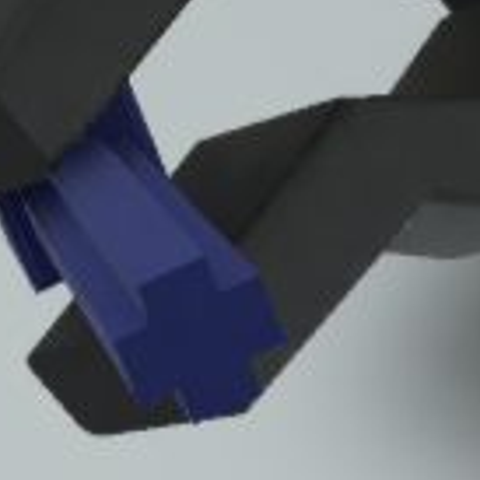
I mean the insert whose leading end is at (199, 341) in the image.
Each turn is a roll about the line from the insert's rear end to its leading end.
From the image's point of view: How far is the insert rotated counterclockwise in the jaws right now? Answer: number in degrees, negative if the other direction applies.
-15.8
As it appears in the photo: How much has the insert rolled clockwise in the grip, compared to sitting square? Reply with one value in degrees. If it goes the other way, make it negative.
15.8
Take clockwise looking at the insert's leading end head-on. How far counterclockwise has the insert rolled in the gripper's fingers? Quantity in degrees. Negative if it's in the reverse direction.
-15.8
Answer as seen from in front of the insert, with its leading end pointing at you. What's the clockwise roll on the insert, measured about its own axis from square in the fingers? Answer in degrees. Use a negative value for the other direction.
15.8
